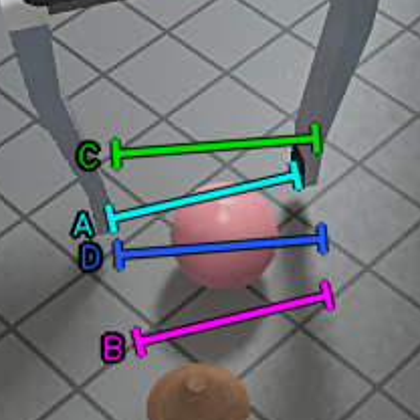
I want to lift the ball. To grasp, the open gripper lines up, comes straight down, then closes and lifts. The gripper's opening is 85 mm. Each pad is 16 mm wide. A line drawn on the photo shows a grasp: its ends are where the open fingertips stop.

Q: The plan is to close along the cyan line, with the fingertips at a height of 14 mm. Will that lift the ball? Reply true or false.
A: false
